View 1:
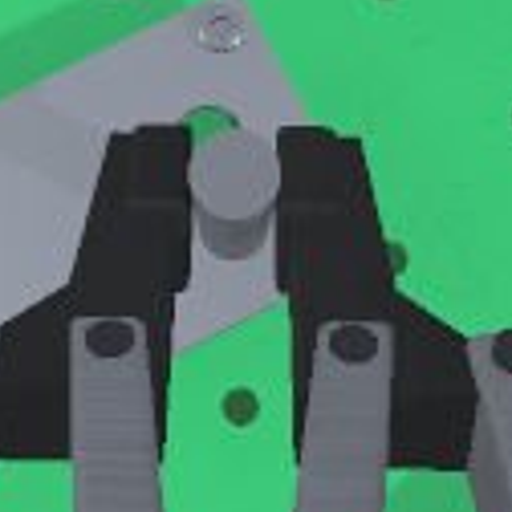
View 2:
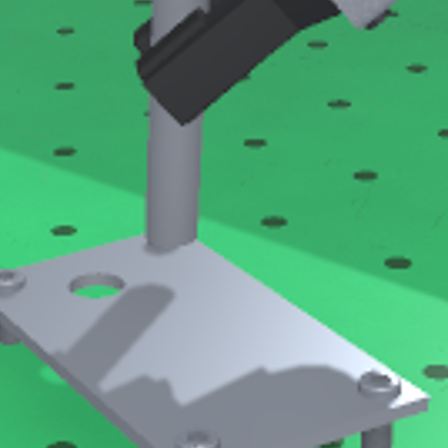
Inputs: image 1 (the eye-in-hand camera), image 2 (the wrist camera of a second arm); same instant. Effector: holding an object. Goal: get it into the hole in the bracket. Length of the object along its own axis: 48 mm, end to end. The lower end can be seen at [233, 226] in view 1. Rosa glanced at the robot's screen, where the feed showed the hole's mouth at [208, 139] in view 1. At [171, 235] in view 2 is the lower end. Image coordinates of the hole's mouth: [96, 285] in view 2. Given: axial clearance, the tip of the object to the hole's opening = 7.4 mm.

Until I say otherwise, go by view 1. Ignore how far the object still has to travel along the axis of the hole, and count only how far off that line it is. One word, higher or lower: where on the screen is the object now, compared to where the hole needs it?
lower
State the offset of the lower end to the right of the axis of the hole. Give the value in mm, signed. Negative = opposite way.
+3.9
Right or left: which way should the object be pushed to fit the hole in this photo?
It should be pushed to the left.
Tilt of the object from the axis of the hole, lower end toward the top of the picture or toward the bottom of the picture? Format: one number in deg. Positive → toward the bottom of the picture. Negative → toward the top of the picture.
-3
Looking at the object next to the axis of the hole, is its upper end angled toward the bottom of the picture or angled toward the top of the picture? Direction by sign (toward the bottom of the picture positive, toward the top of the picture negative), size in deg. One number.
+3
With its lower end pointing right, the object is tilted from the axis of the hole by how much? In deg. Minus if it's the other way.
-2
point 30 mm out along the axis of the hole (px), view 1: [197, 85]
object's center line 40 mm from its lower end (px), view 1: [234, 184]
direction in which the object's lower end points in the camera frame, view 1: [0.01, 0.24, 0.97]
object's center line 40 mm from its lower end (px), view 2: [179, 21]
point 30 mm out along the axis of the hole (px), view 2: [91, 132]
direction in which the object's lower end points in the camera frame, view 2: [0.02, 0.87, 0.49]
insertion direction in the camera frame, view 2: [0.07, 0.86, 0.51]
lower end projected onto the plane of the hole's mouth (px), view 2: [171, 272]
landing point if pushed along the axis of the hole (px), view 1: [234, 234]
